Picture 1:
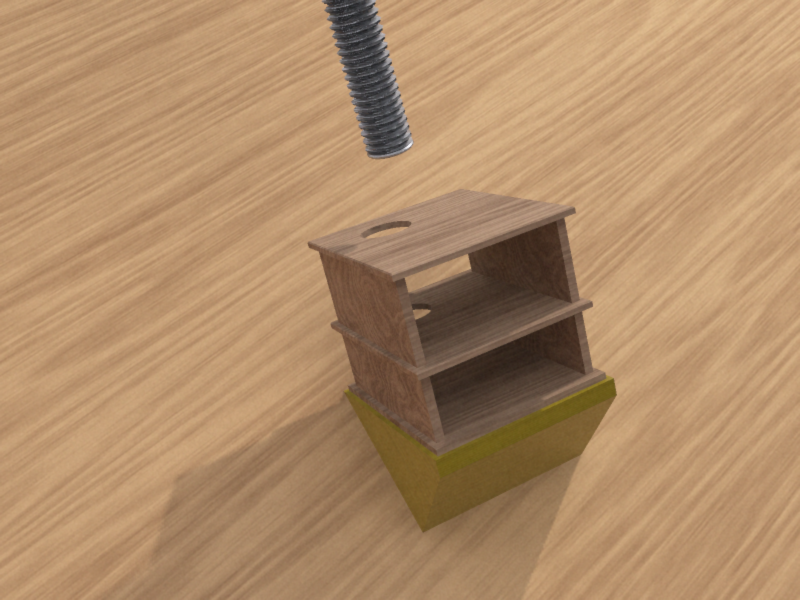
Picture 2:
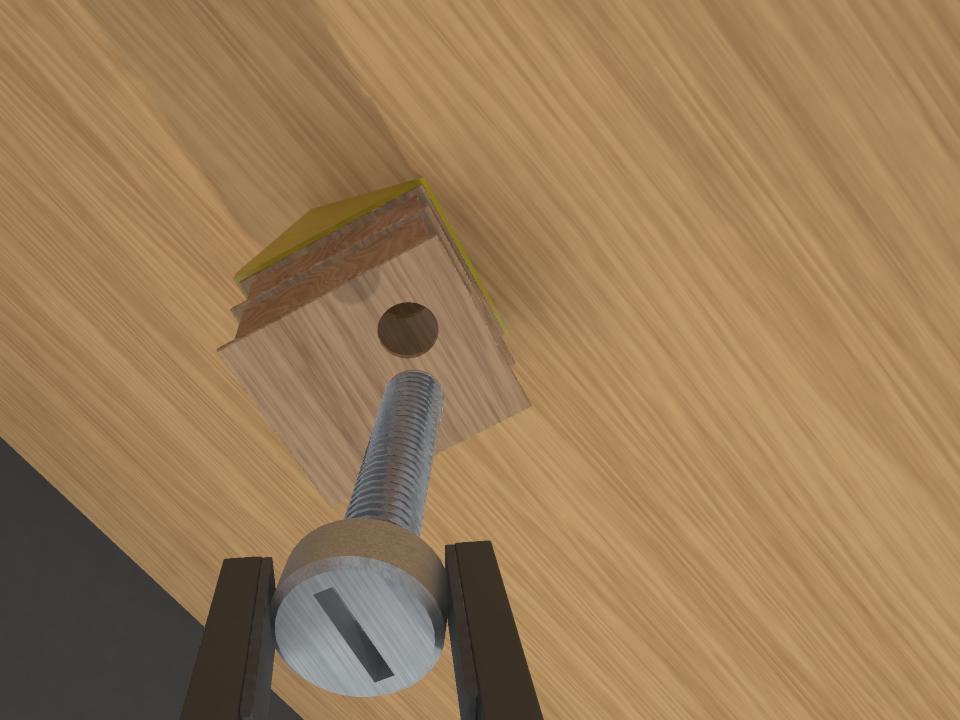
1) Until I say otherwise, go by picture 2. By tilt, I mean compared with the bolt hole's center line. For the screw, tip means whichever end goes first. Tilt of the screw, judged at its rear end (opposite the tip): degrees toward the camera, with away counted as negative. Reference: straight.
2°

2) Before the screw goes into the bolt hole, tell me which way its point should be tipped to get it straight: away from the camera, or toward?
Toward

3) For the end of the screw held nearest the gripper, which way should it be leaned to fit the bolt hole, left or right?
right

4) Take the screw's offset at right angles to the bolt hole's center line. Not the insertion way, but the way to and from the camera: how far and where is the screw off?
7.8 mm too far from the camera
